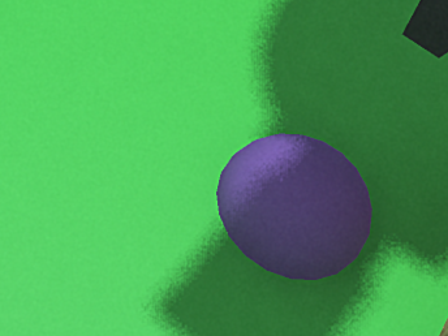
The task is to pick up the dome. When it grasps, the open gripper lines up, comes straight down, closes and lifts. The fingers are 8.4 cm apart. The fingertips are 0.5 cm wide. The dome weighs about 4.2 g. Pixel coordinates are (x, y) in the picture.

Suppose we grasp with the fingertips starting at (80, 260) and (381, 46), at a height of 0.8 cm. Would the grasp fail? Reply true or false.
true
